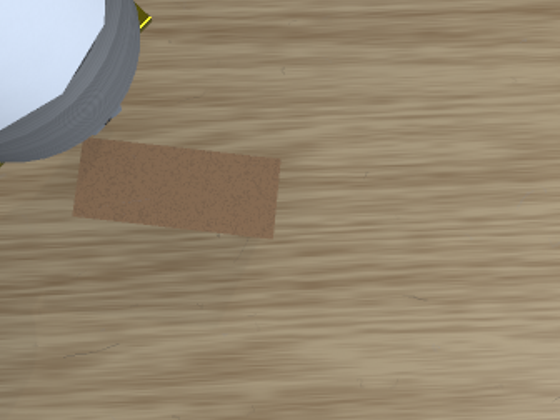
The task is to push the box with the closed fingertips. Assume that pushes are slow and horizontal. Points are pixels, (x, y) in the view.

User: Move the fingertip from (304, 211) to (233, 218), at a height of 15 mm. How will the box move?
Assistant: It slides, and turns clockwise by about 20° (seen from above).
